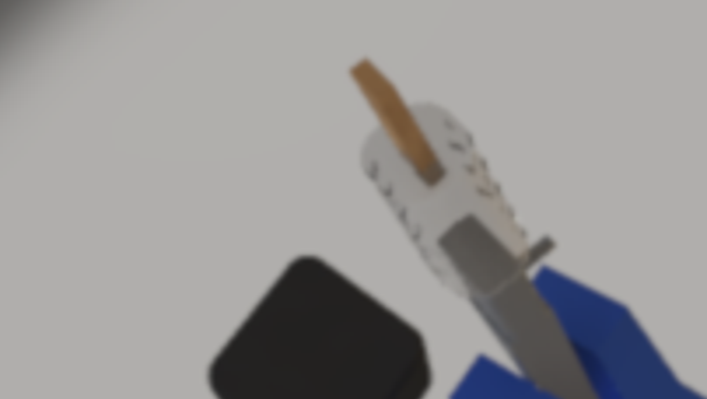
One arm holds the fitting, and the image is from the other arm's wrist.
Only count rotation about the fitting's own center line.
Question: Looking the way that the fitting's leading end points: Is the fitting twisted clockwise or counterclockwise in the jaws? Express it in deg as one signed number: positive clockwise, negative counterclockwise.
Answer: -17
